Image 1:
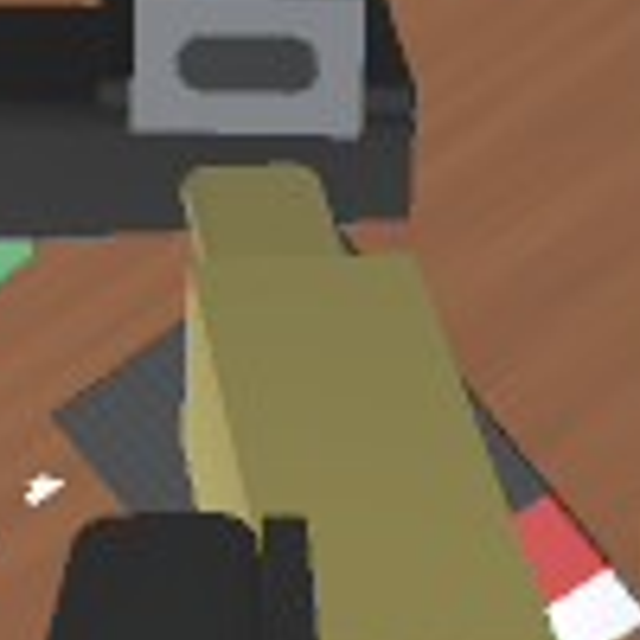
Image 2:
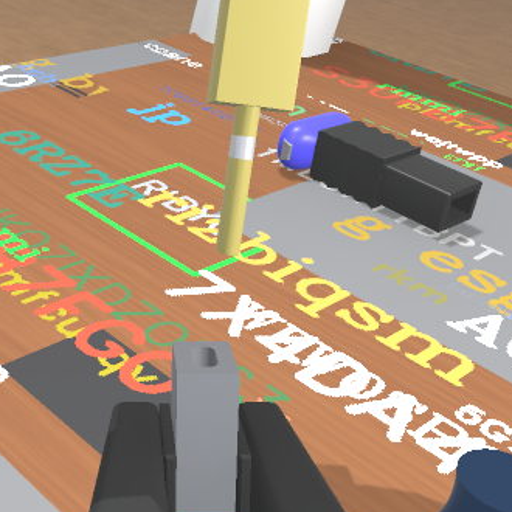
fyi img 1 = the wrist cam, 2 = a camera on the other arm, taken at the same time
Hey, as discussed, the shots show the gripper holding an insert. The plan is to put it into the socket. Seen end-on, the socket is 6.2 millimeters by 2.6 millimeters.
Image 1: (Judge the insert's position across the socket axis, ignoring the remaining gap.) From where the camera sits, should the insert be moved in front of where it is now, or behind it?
in front
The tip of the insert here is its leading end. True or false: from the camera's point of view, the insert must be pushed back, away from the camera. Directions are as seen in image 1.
False
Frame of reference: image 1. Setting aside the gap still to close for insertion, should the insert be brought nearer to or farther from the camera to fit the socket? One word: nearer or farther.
nearer
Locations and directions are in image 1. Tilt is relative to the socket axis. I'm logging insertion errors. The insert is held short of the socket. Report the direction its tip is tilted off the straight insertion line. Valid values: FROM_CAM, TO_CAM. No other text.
TO_CAM
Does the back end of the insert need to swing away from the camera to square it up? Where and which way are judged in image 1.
No
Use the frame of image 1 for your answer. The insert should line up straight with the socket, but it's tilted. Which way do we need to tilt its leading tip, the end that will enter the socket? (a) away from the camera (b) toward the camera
a
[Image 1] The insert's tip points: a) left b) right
a
